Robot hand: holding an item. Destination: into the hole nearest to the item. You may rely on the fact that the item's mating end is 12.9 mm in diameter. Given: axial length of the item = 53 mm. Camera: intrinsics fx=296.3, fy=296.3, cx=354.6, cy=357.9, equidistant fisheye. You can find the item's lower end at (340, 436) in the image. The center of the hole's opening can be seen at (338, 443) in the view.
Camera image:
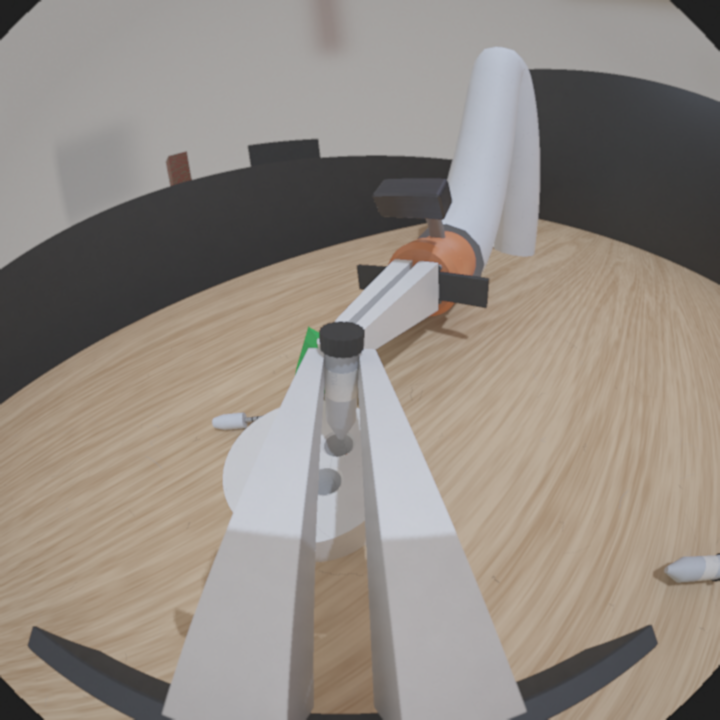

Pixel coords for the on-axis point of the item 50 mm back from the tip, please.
(341, 337)
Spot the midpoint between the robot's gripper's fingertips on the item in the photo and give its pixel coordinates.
(341, 359)
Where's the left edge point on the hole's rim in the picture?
(323, 446)
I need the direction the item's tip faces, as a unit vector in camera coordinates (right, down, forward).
[-0.03, 0.86, 0.52]
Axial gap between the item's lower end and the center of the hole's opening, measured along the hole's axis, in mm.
1.5 mm
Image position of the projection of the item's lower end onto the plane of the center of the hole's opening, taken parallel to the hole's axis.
(341, 438)
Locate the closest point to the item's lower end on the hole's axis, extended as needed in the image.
(337, 441)
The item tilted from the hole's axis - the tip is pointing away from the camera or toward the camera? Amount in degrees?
toward, 2°
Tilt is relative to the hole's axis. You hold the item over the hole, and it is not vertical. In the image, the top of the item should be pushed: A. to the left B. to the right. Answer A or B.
A
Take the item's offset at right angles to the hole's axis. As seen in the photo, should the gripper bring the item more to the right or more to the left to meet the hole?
It should bring it more to the left.
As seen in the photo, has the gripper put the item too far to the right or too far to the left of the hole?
It has put it too far to the right.
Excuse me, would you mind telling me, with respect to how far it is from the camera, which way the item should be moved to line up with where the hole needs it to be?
Nearer the camera
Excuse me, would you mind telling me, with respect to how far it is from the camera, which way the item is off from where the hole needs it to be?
Too far from the camera
